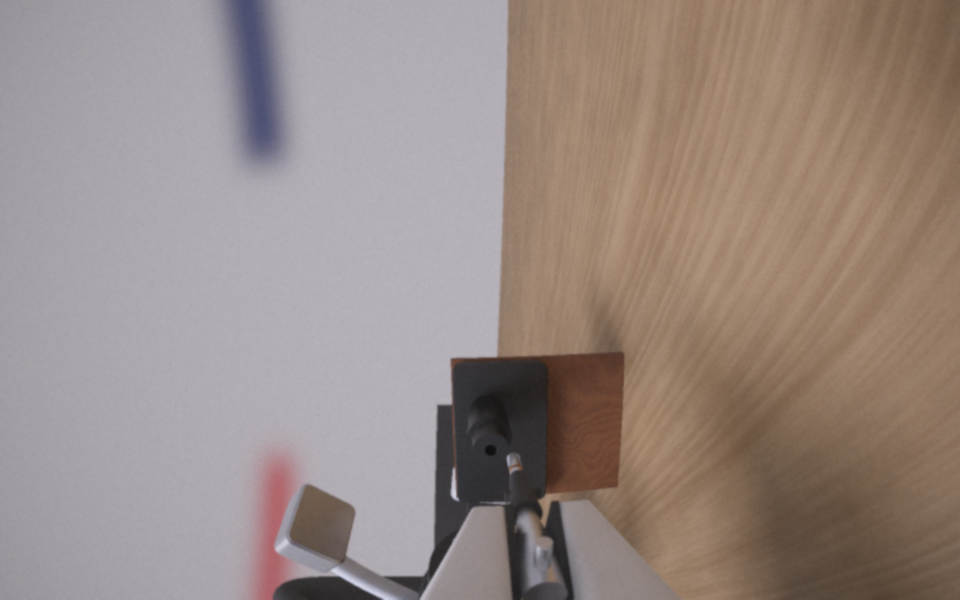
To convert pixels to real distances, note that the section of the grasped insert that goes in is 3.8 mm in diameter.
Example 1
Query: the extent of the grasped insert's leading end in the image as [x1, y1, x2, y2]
[507, 452, 519, 463]

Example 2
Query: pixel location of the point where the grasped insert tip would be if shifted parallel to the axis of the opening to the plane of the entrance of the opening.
(507, 433)

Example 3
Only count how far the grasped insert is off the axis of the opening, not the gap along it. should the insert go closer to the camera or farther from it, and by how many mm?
farther from the camera, 5.5 mm

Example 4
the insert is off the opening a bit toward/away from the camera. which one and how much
toward, 5.5 mm

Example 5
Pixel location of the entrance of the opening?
(490, 450)

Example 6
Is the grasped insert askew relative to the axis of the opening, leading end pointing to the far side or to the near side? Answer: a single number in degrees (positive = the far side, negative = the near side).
-4

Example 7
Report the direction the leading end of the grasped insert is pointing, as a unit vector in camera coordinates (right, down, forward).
[-0.03, -0.11, 0.99]

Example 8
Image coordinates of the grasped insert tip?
(513, 457)

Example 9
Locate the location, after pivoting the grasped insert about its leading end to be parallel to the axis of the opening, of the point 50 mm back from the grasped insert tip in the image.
(535, 555)

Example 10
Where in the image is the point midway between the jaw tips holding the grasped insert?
(529, 517)

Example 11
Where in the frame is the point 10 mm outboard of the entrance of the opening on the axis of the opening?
(492, 461)

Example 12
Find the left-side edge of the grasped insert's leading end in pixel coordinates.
(507, 459)

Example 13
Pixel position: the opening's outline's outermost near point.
(490, 444)

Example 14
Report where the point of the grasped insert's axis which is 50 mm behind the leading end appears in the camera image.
(539, 569)

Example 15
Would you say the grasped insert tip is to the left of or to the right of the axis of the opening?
right

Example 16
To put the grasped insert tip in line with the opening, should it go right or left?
left

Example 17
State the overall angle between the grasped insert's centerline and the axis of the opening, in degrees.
4 degrees
